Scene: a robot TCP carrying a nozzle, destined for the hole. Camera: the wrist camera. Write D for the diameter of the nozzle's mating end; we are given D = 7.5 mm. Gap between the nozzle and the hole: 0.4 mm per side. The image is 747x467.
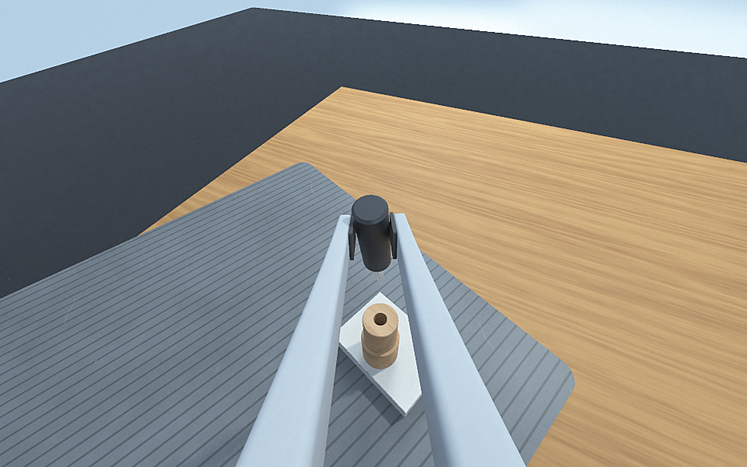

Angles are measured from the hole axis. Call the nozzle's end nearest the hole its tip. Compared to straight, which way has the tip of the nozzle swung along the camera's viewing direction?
Away from the camera

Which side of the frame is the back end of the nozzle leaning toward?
Left

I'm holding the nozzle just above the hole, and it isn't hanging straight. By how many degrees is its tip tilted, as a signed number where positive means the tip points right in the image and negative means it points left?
3°

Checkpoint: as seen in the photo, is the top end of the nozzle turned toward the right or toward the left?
left
